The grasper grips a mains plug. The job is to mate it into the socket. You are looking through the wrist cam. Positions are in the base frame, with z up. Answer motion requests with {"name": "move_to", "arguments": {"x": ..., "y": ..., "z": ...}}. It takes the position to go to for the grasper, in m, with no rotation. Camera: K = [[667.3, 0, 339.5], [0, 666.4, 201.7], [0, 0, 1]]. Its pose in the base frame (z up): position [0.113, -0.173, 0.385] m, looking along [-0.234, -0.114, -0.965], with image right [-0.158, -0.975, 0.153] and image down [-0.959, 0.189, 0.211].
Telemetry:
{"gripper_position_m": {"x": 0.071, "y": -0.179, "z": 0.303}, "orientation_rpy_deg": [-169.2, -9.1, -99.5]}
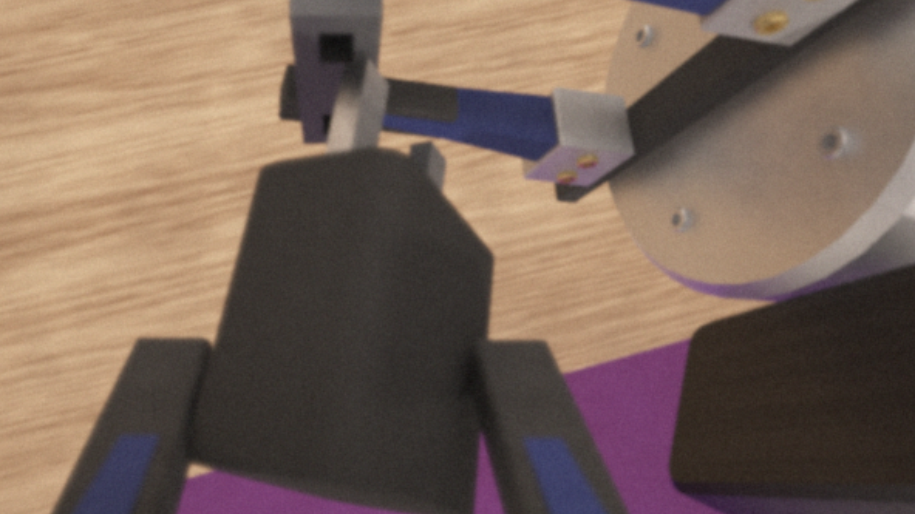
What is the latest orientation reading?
[-169.2, -9.1, -99.5]

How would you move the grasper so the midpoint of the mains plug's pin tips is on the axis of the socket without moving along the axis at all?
{"name": "move_to", "arguments": {"x": 0.074, "y": -0.169, "z": 0.303}}
